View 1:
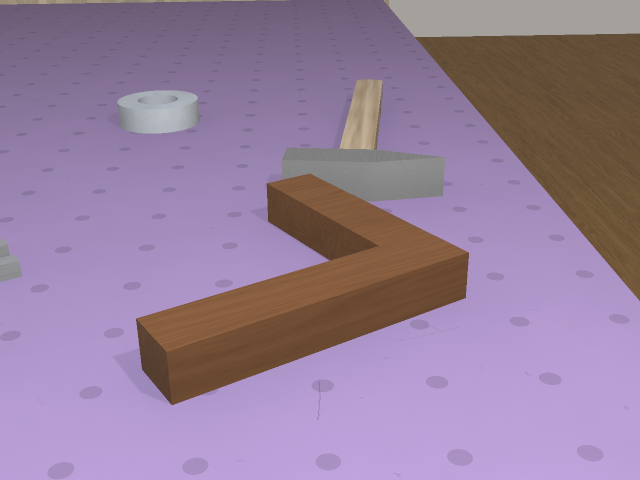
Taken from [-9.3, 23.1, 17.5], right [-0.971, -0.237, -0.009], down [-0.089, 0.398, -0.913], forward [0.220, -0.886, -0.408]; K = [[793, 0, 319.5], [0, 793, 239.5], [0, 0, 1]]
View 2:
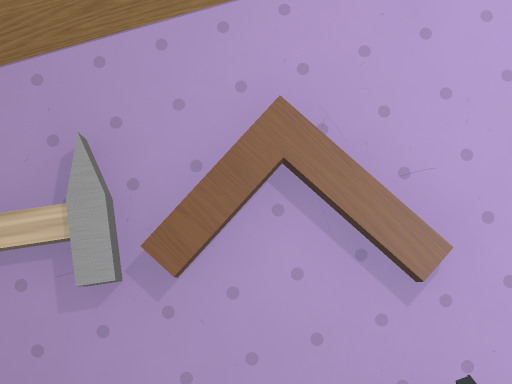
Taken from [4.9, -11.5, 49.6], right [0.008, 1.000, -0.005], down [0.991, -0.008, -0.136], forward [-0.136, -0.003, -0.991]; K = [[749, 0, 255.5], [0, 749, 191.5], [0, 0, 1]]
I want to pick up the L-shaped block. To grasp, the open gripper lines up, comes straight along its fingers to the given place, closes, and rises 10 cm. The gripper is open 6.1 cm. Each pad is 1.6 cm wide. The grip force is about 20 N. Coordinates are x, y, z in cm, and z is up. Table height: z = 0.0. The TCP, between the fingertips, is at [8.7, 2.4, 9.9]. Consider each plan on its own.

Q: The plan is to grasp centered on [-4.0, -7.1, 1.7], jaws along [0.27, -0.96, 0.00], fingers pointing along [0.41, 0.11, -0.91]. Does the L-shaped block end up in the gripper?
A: No.

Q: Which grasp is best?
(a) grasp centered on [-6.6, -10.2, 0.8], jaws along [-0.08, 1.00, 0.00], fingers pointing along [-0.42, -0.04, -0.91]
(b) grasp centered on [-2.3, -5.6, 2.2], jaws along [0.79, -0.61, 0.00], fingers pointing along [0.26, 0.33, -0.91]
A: (b)

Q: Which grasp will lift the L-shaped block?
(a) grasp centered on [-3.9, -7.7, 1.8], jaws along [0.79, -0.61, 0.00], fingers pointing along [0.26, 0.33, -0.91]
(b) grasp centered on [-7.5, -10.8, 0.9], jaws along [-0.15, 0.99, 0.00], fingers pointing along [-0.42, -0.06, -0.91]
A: (a)

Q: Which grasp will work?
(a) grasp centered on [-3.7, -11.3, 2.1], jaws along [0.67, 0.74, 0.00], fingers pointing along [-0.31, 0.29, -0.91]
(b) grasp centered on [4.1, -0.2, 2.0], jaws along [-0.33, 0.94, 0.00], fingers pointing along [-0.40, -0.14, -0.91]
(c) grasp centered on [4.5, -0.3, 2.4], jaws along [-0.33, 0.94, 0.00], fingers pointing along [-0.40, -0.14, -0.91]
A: (a)

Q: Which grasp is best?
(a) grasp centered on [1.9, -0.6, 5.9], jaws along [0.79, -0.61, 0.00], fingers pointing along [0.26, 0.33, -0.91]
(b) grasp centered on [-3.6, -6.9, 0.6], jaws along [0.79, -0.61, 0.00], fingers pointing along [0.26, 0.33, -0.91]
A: (b)
